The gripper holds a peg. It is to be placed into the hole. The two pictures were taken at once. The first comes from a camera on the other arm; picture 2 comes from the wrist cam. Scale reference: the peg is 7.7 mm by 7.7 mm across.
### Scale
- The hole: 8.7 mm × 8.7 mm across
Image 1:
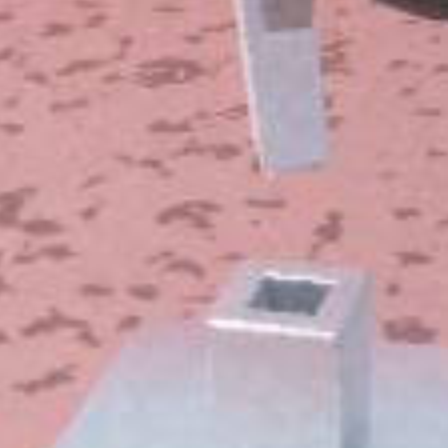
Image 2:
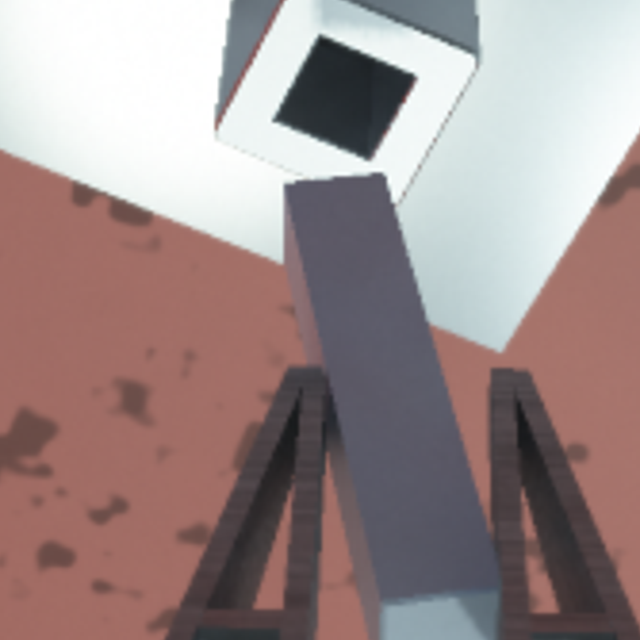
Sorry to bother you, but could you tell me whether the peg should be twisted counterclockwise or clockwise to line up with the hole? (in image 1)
Clockwise
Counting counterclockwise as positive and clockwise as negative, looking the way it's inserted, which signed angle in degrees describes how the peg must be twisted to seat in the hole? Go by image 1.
-25.7°
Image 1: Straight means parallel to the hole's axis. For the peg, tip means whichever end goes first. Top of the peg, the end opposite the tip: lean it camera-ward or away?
Away
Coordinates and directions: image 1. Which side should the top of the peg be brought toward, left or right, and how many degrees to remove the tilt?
Right, 5.0°
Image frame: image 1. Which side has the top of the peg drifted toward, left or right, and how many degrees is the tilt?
Left, 5.0°
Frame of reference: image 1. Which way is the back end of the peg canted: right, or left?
It's canted left.
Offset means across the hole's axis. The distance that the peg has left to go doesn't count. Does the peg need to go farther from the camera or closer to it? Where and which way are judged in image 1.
Closer to the camera, by 1 mm.
